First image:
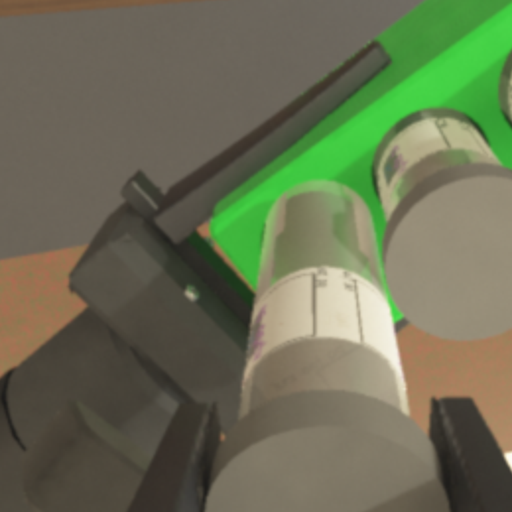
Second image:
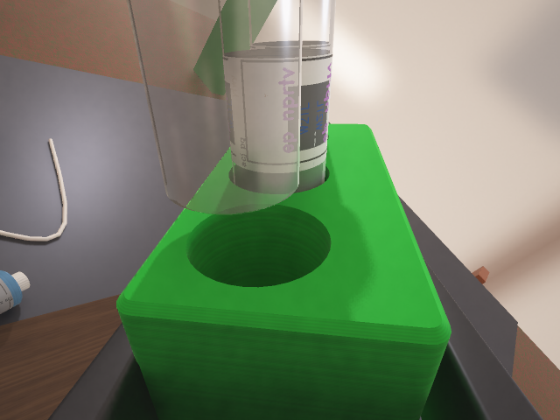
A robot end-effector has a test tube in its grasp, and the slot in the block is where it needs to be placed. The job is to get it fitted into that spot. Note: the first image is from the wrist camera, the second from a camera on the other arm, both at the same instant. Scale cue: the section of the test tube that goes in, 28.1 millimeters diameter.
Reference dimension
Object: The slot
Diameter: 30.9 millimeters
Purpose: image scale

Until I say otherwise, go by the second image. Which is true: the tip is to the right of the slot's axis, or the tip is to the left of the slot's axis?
Left

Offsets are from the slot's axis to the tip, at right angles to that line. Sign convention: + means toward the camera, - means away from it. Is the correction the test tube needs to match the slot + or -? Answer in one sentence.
The correction is +.

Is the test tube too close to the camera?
No.

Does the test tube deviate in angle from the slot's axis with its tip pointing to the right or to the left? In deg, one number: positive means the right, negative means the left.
0
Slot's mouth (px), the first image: (315, 245)
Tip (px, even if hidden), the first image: (318, 232)
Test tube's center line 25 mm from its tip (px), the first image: (319, 271)
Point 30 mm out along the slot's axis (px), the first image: (316, 292)
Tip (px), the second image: (233, 185)
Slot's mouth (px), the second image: (258, 237)
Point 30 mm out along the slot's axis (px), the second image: (251, 91)
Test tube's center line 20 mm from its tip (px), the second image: (224, 86)
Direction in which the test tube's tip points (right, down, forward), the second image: [0.02, 0.86, 0.51]
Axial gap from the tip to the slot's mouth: 9.9 mm
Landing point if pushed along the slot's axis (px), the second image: (237, 224)
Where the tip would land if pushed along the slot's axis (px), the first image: (318, 218)
